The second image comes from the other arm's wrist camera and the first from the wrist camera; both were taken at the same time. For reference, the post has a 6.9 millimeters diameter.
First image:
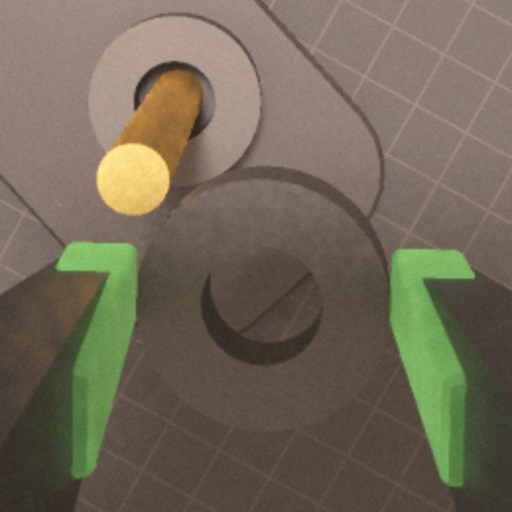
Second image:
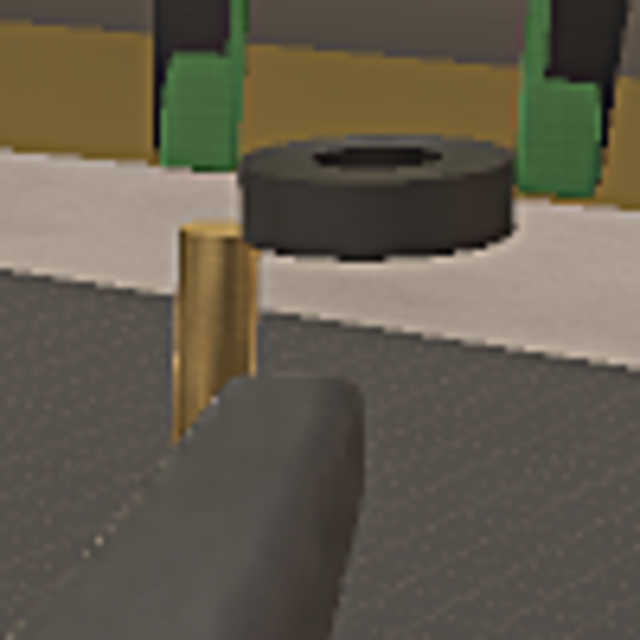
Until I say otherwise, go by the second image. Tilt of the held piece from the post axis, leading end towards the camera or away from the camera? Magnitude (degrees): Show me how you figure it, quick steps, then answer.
If it were straight, the held piece would be seen about 79° from end-on
It's seen about 79° from end-on
Its back end leans 79 - 79 = 0°
=> 0°

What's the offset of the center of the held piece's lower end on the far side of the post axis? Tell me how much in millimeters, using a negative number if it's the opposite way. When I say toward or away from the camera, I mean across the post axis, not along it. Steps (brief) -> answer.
The second image: leading end at (378, 234), post at (221, 228)
The first image: leading end at (267, 285), post at (133, 179)
Let g be the gap along the axis, d the offset away from the second image's camera, and s the offset to the right in the second image
s ≈ 13.2 mm
In the second image it looks 0.1 mm out along the axis: 0.98 g + 0.19 d = 0.1
In the first image it looks 2.8 mm out along the axis: 0.23 g - 0.87 d - 0.43 s = 2.8
Solving: g = 1.9 mm, d = -9.2 mm
=> -9.2

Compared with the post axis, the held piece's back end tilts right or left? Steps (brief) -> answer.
Leading end at (378, 234)
10 mm back along its center line: (375, 115)
If it were straight, that would be at (385, 116)
The difference has a component of 9.5 px left
At about 12.14 px/mm, that's 9.5 / 12.14 = 0.8 mm
Its back end leans asin(0.8 / 10) = 5° that way, so its leading end points right
=> left

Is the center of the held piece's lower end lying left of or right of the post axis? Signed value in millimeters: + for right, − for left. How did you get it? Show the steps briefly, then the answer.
Leading end at (378, 234), post at (221, 228)
Gap along the axis ≈ 2.0 mm
Pushed straight on, it lands at (377, 257)
Its miss has a component of 157.6 px right
Scale that way ≈ 11.95 px/mm
Offset = 157.6 / 11.95 = 13.2 mm
=> 13.2
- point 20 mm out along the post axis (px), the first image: (105, 230)
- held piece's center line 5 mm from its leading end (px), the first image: (263, 300)
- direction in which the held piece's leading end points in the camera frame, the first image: [0.11, -0.05, 0.99]
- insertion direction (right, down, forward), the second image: [-0.07, 0.98, 0.17]
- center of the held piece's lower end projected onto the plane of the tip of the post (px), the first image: (268, 279)
